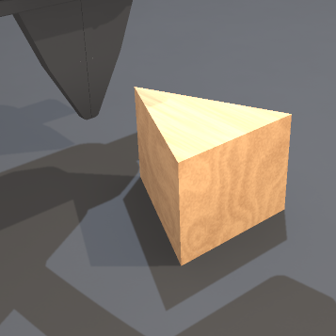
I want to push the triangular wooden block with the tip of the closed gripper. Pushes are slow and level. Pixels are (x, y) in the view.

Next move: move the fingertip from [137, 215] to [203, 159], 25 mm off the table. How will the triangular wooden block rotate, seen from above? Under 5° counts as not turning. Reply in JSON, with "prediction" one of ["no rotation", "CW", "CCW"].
{"prediction": "CCW"}
